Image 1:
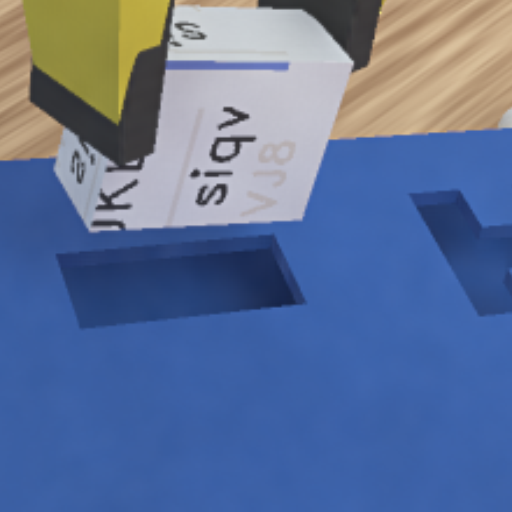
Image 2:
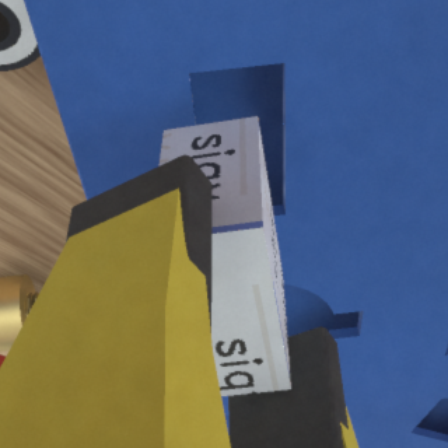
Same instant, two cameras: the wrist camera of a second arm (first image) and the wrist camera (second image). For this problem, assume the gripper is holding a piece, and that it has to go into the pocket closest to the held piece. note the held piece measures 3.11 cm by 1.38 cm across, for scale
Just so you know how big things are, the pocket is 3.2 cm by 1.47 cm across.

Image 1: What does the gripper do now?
Swing the piece's tail end 4° left and 7° to the near side, pivoting on its leading end. Roll it 6° clockwise, as seen from its tail end. Move the piece 2.5 mm right and 2.8 mm to the near side. Then slide it straight in.
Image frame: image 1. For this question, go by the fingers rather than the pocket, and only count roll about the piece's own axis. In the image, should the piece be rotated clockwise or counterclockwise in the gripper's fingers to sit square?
counterclockwise
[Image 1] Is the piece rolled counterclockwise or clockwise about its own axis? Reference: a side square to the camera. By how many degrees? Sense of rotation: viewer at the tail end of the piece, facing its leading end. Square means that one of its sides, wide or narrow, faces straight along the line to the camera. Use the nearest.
counterclockwise, 31°
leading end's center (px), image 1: [180, 195]
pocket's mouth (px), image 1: [182, 279]
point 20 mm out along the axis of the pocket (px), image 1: [204, 167]
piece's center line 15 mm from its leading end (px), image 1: [206, 101]
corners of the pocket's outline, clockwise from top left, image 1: [55, 254], [274, 234], [307, 303], [80, 329]
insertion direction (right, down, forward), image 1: [-0.23, 0.78, 0.57]
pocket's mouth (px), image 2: [242, 151]
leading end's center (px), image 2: [228, 208]
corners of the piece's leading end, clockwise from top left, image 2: [163, 130], [257, 116], [282, 274], [205, 283]
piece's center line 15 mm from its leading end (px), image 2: [228, 271]
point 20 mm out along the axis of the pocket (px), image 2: [256, 235]
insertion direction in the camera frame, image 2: [-0.10, -0.78, 0.62]
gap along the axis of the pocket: 12.3 mm
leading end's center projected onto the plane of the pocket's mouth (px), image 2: [222, 159]
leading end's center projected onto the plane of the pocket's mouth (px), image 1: [167, 262]
